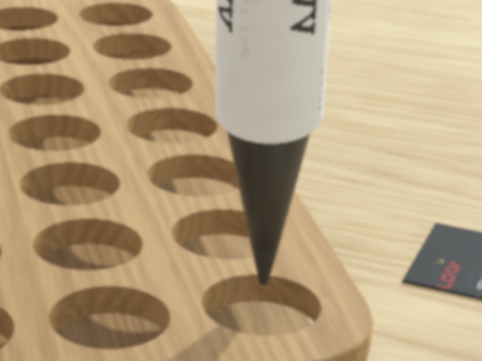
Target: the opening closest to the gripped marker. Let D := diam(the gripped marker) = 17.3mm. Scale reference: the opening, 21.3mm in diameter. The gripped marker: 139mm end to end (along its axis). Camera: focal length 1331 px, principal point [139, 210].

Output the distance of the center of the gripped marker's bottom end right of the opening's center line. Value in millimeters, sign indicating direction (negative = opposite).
+0.2
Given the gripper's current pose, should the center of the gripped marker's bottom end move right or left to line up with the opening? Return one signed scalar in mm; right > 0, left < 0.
-0.2
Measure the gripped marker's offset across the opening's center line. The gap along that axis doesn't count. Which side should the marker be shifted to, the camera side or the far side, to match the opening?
The camera side, 1.9 mm.
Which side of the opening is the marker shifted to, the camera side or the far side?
The far side, 1.9 mm.
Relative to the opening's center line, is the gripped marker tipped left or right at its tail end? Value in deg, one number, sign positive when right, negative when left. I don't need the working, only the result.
-1.1
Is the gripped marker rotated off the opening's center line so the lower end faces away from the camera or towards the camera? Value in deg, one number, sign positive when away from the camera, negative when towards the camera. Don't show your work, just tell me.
+12.8
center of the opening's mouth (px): [261, 303]
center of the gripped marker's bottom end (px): [263, 281]
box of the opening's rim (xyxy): [201, 274, 321, 335]
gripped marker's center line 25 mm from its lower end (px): [267, 171]
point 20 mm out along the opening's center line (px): [267, 203]
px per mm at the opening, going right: 5.6
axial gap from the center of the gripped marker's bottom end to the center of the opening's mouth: 3.5 mm
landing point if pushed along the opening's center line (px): [262, 298]
